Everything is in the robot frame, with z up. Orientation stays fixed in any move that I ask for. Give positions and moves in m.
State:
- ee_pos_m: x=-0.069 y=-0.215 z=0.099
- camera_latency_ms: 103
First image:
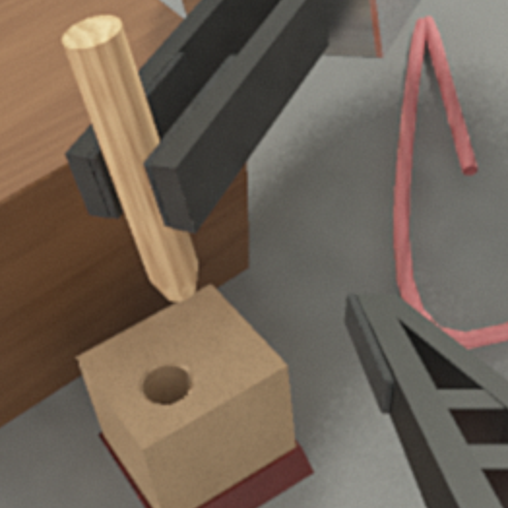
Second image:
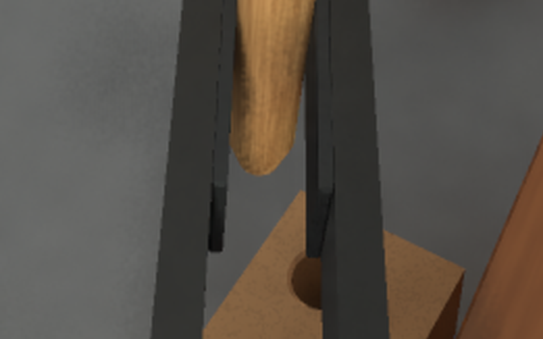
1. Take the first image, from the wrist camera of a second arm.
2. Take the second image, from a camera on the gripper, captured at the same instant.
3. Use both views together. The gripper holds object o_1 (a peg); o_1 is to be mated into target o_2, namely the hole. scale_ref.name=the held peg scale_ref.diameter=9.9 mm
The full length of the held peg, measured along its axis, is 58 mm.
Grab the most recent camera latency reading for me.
103 ms

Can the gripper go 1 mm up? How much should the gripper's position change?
x=0.000 y=0.000 z=0.001
